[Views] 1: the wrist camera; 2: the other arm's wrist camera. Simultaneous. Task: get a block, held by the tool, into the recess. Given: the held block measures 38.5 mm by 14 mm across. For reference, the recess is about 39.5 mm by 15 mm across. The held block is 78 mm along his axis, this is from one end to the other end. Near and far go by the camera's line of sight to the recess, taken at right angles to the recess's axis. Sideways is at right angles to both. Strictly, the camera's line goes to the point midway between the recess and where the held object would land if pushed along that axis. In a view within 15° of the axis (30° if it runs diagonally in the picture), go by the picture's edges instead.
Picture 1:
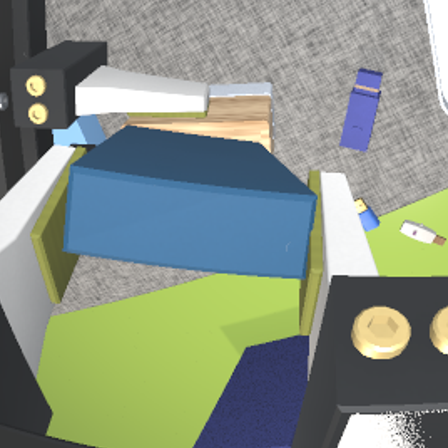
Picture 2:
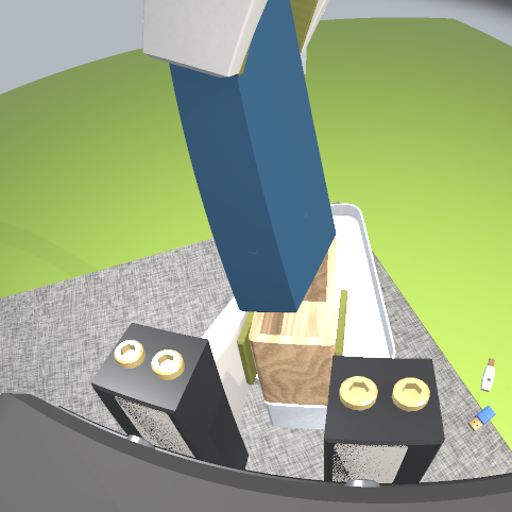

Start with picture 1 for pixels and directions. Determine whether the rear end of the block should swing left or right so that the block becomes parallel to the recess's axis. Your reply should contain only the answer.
Left
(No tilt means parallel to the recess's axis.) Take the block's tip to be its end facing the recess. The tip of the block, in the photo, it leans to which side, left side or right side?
left
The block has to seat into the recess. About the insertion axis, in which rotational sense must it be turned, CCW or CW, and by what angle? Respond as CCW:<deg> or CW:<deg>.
CCW:11
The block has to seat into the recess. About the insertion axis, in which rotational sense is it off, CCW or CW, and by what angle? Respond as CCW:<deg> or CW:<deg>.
CW:11
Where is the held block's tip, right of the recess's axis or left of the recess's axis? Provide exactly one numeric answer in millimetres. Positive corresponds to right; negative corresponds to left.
-1.1
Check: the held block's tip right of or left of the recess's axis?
Left
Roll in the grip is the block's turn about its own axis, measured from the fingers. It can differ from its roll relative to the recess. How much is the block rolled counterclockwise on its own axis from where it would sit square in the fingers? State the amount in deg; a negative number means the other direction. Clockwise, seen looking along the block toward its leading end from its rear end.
-3
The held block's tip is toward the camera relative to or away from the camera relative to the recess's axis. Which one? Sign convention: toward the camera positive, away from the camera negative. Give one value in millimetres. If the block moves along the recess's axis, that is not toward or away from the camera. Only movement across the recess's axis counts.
0.3
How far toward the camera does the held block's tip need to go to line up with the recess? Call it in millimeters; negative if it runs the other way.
-0.3
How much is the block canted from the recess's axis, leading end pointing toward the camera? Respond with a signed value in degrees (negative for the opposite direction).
-16
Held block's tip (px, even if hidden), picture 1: (190, 157)
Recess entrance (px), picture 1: (195, 154)
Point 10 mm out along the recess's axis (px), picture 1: (190, 167)
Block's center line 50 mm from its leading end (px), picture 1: (189, 192)
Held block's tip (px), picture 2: (295, 270)
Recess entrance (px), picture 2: (299, 279)
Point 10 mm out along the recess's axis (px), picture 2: (297, 250)
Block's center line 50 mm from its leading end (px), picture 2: (249, 75)
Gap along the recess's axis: 4.0 mm
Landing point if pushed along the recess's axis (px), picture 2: (296, 281)
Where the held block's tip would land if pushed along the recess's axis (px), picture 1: (192, 152)
